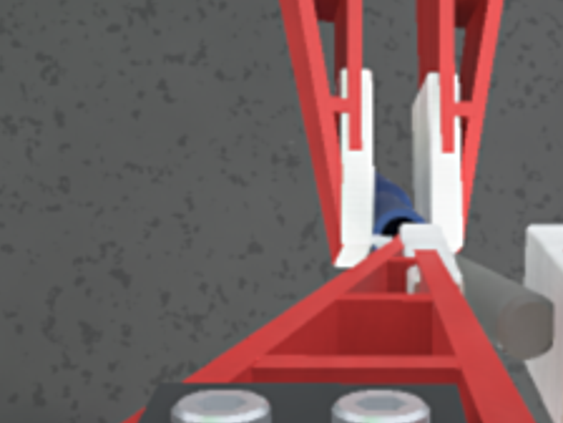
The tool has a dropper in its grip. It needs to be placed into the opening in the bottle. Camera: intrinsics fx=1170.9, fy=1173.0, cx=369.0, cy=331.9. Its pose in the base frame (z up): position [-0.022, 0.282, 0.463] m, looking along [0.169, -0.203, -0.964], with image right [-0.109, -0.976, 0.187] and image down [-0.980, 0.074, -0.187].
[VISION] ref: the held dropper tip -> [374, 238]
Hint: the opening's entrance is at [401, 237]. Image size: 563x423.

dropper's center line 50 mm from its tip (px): [443, 278]
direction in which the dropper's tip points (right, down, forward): [-0.21, -0.20, 0.96]
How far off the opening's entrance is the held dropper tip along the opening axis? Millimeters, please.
Hard to tell when looking along the axis: roughly 0 to 14 mm. A side view would help.
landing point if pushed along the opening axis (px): [374, 238]
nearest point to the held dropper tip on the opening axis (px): [401, 237]
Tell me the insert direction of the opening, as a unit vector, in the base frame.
[0.36, -0.14, -0.92]
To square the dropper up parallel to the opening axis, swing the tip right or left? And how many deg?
right, 8°
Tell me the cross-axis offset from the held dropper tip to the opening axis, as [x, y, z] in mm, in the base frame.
[-0.3, -5.2, 0.7]
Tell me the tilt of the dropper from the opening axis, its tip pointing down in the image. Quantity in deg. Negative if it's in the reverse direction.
-1
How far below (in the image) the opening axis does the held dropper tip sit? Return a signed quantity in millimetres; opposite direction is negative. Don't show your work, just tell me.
0.1
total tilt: 8°
